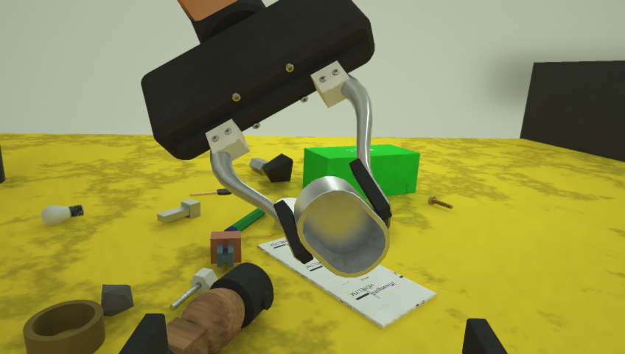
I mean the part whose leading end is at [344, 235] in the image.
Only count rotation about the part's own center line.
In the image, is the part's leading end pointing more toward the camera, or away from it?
toward
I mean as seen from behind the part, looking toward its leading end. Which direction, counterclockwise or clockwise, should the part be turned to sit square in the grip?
counterclockwise
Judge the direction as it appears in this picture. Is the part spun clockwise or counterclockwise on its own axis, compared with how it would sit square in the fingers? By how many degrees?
15° counterclockwise
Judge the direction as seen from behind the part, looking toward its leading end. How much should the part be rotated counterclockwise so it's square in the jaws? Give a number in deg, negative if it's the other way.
15
